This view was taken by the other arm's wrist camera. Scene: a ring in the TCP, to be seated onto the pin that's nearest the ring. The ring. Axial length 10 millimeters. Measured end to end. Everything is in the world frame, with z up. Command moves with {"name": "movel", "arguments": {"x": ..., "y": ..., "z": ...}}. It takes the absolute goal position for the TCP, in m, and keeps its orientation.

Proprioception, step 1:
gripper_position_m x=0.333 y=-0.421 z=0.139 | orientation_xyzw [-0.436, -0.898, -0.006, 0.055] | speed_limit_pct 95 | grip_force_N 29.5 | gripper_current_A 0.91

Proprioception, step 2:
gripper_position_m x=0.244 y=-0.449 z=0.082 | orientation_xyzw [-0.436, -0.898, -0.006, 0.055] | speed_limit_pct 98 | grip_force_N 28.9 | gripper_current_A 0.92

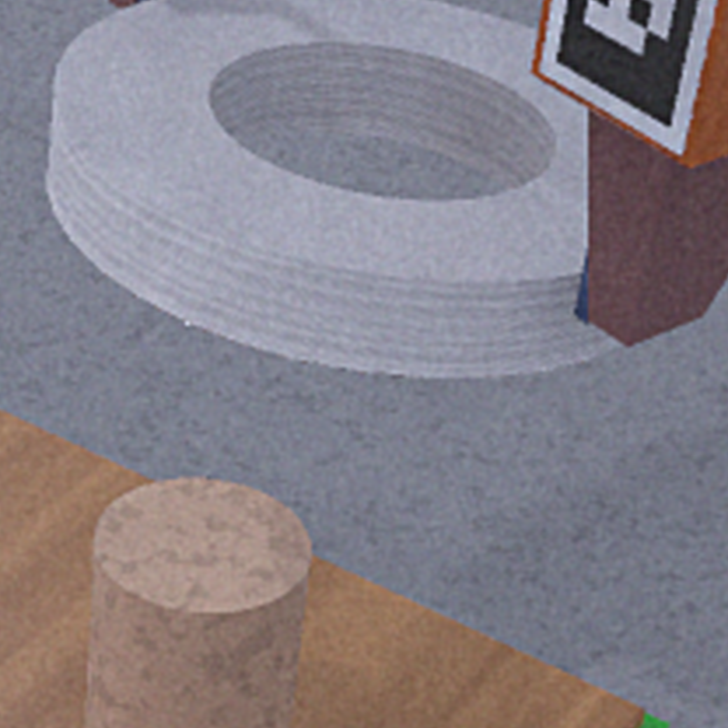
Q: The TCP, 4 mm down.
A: {"name": "movel", "arguments": {"x": 0.244, "y": -0.449, "z": 0.078}}
